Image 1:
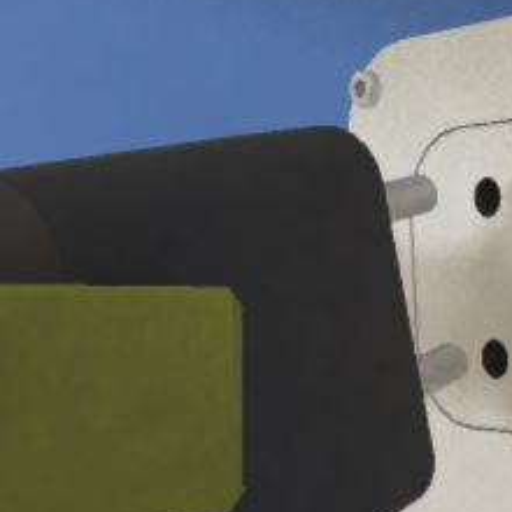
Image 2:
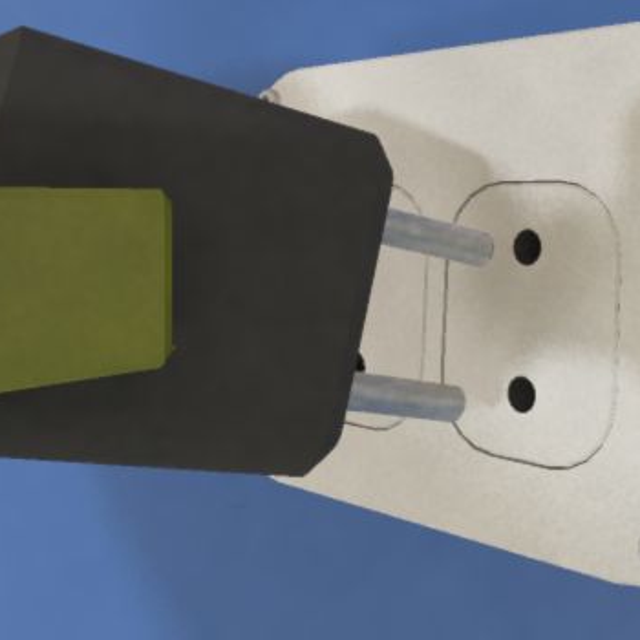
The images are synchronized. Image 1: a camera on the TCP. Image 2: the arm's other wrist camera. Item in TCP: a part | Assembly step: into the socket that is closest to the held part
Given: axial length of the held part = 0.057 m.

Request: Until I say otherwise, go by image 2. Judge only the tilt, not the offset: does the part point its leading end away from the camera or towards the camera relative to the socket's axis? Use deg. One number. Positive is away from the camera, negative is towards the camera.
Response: -16
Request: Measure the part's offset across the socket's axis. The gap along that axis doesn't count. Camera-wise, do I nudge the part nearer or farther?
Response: nearer
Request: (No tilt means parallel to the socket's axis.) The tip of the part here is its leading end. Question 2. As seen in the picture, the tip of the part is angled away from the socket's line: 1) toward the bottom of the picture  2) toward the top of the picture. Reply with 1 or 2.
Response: 1
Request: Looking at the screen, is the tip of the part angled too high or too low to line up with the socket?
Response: Too low
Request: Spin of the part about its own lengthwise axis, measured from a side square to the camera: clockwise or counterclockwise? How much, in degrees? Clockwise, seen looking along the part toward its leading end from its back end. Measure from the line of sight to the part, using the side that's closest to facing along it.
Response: Counterclockwise, 2°
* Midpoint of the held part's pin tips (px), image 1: x=438, y=277
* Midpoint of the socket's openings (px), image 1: x=491, y=278
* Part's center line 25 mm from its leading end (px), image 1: x=284, y=337
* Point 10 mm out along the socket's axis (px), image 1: x=421, y=282
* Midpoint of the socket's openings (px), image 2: x=524, y=320
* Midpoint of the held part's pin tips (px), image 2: x=472, y=326
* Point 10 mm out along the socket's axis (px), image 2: x=472, y=324
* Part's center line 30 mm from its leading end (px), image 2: x=228, y=281
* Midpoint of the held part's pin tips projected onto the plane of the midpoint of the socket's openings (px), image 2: x=517, y=323
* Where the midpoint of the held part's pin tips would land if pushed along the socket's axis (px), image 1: x=497, y=274
